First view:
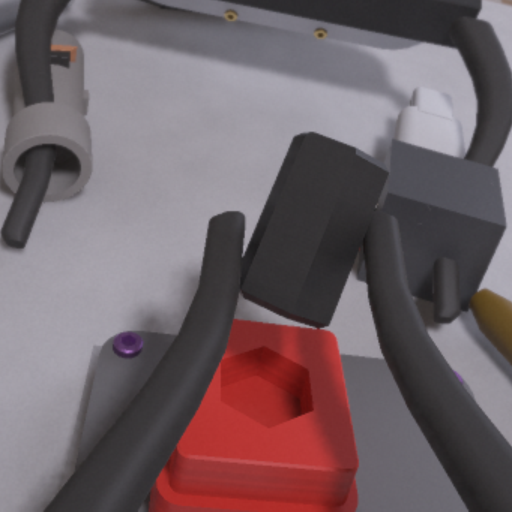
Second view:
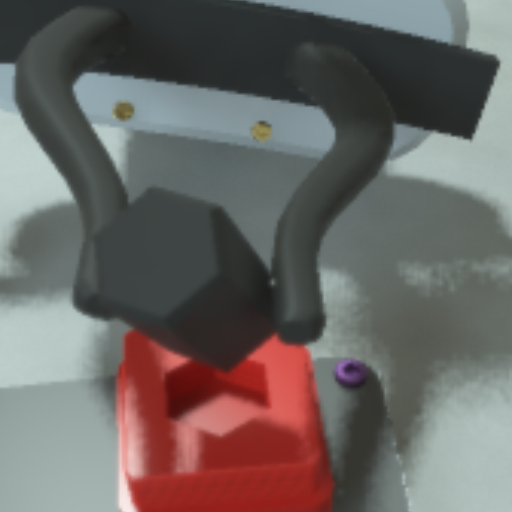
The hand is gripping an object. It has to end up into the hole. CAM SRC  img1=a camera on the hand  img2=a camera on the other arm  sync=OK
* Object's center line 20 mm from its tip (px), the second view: (182, 277)
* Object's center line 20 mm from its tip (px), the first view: (321, 201)
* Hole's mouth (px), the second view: (216, 390)
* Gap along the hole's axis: 17.3 mm
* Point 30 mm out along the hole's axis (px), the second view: (205, 249)
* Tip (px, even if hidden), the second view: (222, 313)

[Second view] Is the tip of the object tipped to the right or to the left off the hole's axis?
Right

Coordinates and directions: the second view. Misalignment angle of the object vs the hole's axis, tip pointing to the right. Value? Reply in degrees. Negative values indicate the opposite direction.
+14
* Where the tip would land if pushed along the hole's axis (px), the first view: (257, 383)

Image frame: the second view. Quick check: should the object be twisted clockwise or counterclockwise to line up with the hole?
counterclockwise

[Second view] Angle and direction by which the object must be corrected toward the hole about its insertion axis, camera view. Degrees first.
2° counterclockwise

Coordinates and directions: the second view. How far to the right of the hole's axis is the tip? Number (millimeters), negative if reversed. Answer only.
+1.7

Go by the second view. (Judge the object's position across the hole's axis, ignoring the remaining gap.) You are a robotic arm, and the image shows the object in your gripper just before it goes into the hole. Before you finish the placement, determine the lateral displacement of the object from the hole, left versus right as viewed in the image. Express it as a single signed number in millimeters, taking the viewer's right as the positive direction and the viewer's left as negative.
+1.7 mm
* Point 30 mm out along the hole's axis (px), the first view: (303, 250)
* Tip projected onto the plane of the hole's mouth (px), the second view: (227, 389)
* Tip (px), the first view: (277, 309)
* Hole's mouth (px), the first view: (266, 384)

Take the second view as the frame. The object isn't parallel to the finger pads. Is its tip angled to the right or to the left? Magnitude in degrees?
23° right

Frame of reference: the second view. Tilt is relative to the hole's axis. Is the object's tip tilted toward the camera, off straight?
No.

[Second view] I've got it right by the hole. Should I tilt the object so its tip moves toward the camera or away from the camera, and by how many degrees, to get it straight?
Tip toward the camera, 31°
